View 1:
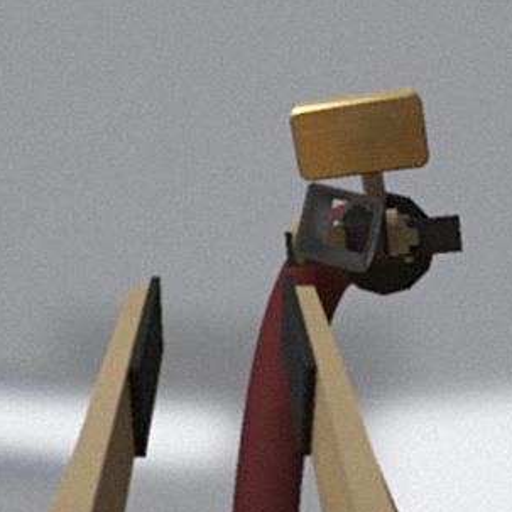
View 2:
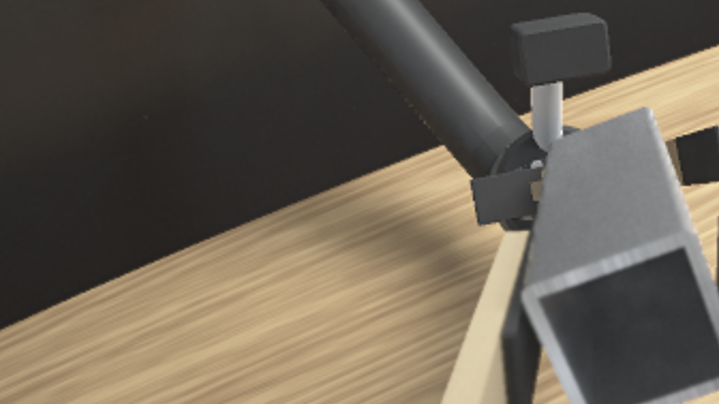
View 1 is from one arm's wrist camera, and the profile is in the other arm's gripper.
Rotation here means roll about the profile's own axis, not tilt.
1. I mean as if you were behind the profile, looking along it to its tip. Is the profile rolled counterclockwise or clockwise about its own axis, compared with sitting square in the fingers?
counterclockwise
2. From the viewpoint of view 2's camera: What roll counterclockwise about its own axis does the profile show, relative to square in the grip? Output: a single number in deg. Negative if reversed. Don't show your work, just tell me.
20
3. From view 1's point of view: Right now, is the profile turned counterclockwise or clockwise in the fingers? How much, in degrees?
clockwise, 20°
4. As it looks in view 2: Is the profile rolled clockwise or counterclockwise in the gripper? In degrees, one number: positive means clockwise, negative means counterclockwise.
-20
